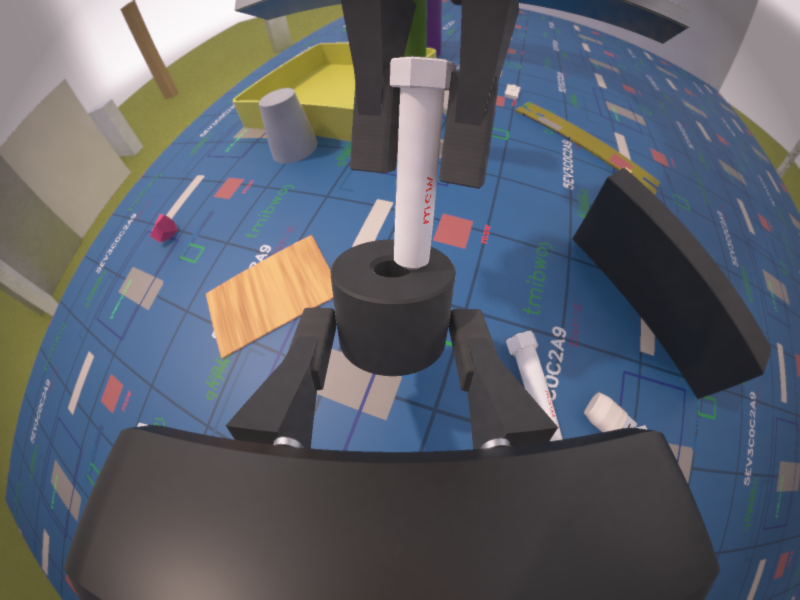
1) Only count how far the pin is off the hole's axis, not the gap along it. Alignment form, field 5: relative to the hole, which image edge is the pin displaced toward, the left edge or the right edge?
Right edge
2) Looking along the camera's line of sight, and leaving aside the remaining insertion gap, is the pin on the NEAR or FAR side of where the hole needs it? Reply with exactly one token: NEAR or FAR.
FAR
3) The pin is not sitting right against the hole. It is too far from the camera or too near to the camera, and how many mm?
Too far from the camera, by 1.1 mm.
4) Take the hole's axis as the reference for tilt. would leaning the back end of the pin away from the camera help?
yes
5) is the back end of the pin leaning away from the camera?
no
